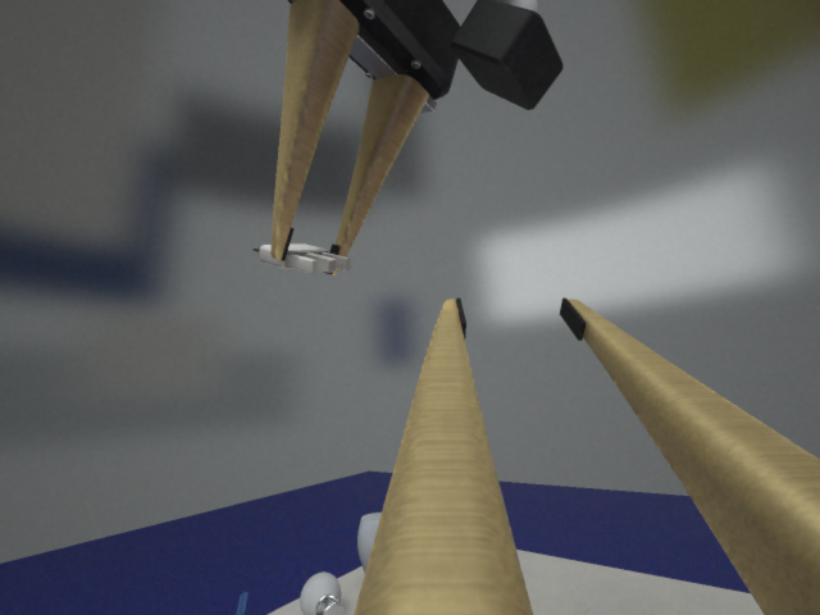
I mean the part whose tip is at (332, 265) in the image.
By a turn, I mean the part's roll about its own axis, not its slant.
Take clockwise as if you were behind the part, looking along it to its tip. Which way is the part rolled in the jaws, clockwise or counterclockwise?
clockwise
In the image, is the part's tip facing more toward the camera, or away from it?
toward
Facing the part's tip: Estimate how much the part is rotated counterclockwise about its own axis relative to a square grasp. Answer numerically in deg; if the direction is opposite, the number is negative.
18.0
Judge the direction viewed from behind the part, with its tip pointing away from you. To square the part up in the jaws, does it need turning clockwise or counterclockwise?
counterclockwise
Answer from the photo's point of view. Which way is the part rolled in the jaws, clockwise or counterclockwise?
counterclockwise
